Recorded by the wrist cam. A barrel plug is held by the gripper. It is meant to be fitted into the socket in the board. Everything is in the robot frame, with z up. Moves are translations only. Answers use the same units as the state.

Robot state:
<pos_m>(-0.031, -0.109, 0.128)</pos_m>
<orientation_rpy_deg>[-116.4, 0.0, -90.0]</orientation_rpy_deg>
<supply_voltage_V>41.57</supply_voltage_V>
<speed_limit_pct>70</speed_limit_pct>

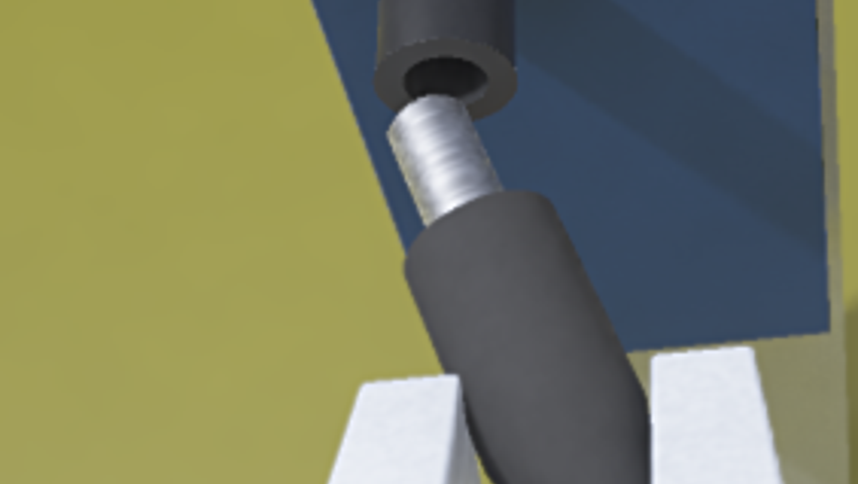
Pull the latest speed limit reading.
70%
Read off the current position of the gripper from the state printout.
(-0.031, -0.109, 0.128)
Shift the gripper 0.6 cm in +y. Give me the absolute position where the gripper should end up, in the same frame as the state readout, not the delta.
(-0.031, -0.103, 0.128)
